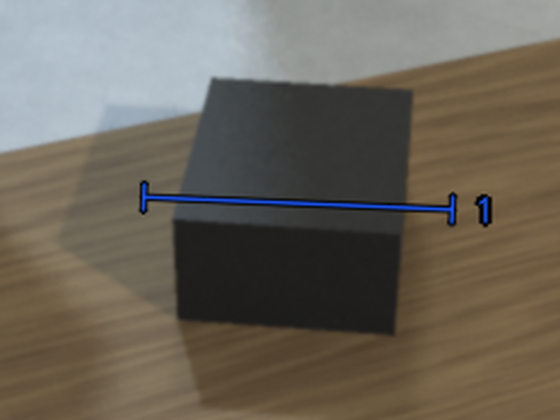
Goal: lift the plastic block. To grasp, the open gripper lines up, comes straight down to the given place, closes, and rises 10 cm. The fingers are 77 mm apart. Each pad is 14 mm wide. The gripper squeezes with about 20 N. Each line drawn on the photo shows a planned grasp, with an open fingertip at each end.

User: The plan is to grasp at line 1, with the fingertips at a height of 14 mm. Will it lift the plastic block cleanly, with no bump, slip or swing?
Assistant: Yes.
